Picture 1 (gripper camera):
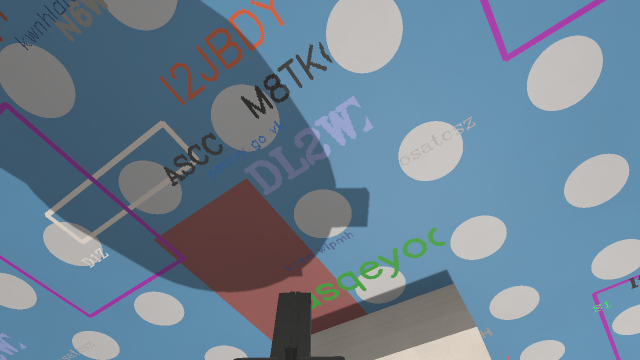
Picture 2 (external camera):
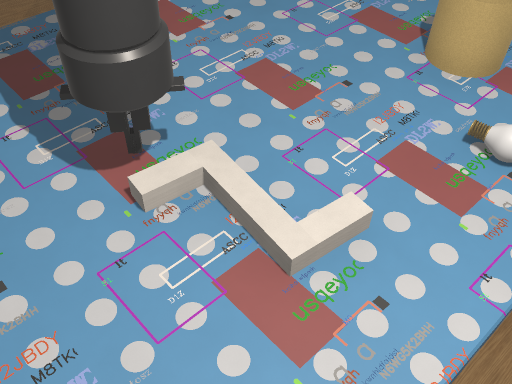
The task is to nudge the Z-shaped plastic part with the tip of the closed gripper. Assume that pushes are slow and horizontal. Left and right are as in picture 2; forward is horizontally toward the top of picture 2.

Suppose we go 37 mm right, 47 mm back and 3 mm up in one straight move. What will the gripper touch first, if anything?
The Z-shaped plastic part
